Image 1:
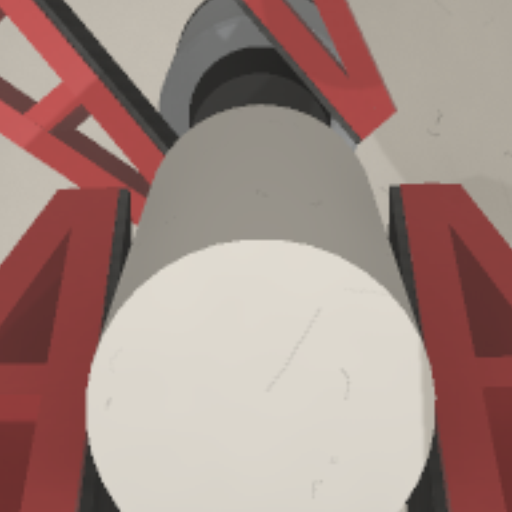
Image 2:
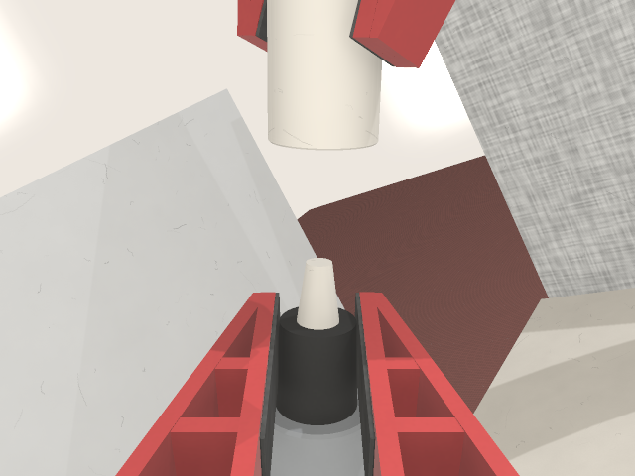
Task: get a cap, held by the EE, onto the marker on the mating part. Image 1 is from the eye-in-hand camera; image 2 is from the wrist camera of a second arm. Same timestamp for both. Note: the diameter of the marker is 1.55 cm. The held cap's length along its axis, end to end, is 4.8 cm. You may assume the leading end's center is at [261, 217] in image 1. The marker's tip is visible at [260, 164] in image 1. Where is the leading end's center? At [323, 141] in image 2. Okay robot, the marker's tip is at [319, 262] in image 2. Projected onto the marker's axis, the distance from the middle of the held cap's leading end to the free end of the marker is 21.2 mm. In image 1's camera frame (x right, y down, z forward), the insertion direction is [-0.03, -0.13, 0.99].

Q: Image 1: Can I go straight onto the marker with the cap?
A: Yes. It's lined up and straight, so guide it straight on.
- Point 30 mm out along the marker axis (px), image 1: [261, 237]
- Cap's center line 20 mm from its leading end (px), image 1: [261, 278]
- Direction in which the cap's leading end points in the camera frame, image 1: [-0.03, -0.12, 0.99]
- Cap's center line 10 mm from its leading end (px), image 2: [324, 78]
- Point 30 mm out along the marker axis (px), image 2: [322, 86]
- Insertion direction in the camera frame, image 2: [-0.02, 0.95, 0.30]
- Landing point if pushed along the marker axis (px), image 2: [320, 261]
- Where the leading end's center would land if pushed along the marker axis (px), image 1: [260, 168]
